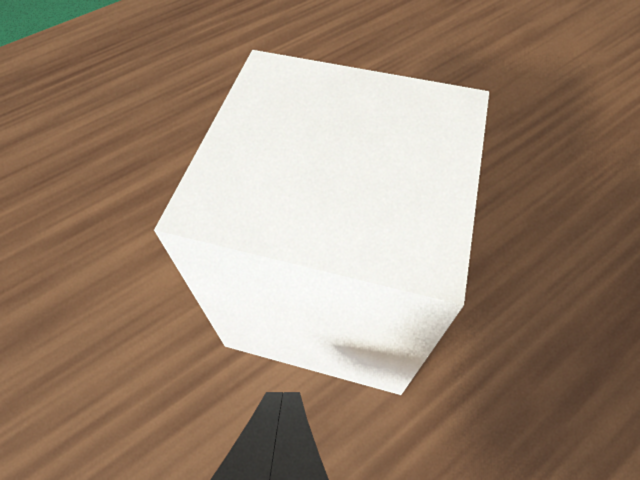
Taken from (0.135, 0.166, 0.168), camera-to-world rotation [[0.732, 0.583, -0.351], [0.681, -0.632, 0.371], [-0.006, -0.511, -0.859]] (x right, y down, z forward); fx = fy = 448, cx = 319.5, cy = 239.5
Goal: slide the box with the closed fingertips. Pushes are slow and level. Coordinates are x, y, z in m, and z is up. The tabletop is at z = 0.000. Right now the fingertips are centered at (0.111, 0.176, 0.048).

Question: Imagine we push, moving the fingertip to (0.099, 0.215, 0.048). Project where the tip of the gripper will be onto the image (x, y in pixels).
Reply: (348, 269)

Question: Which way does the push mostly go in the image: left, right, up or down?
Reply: up

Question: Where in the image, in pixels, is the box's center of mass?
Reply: (334, 240)

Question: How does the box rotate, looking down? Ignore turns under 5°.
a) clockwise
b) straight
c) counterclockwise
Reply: c

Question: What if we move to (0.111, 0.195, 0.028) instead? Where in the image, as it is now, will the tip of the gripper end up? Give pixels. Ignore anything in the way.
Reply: (331, 366)

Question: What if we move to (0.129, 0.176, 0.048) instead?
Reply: (336, 452)
